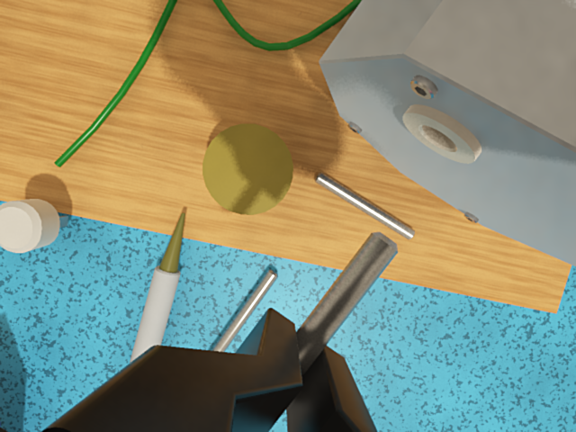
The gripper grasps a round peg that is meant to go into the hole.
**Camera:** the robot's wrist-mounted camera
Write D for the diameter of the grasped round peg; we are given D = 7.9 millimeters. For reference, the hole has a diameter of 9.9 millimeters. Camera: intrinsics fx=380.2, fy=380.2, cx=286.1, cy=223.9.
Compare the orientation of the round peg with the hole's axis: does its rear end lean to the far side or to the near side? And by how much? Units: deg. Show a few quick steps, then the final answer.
If it were straight, the round peg would be seen about 88° from end-on
It's seen about 88° from end-on
Its rear end leans 88 - 88 = 0°
Answer: 0°
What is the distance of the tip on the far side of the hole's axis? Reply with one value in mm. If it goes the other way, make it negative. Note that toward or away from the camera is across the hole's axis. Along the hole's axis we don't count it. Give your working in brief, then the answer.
Tip at (388,237), hole at (437,138)
Gap along the axis ≈ 27.8 mm
Pushed straight in, it lands at (459,144)
Its miss has a component of 7.3 px to the near side
Scale that way ≈ 1.35 px/mm
Offset = 7.3 / 1.35 = 5.4 mm
Answer: -5.4
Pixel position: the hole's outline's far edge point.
(434,143)
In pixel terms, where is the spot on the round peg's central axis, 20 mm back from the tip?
(338,302)
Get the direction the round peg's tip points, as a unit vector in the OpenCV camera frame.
[0.59, -0.80, -0.09]
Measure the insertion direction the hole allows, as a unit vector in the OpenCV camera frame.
[0.59, -0.80, -0.09]
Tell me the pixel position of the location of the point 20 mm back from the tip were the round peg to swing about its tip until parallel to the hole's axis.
(338,302)
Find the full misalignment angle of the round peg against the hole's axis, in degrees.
0
